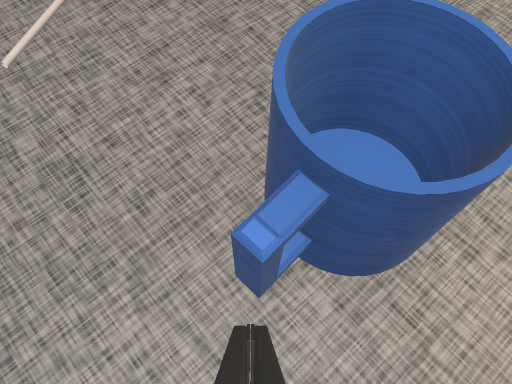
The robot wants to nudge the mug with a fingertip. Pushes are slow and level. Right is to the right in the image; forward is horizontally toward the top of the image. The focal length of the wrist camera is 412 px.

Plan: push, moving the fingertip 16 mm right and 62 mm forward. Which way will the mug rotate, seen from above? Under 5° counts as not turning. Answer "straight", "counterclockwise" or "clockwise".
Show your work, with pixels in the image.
The push goes from (250, 343) to (288, 190).
In the image, it goes mostly up.
The center of mass is at (354, 167). Projected to the push's height, it's at (343, 192).
The push's line passes left of the center of mass.
Pushing up, left of the center of mass, turns it clockwise.
Answer: clockwise
